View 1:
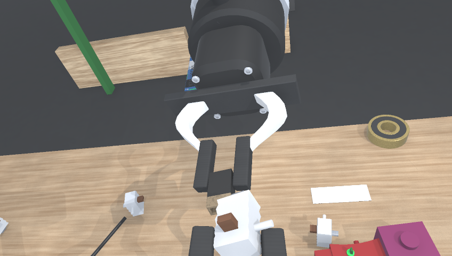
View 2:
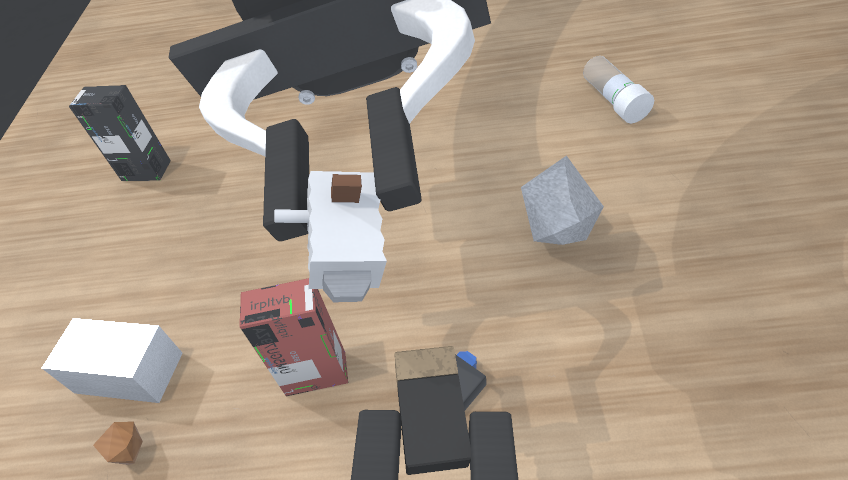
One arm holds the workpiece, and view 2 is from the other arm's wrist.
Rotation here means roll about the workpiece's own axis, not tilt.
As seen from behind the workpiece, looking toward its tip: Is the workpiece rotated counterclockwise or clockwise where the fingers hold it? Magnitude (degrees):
26.9° counterclockwise

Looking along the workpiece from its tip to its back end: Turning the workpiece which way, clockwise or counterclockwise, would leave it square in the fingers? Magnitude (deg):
26.9° counterclockwise
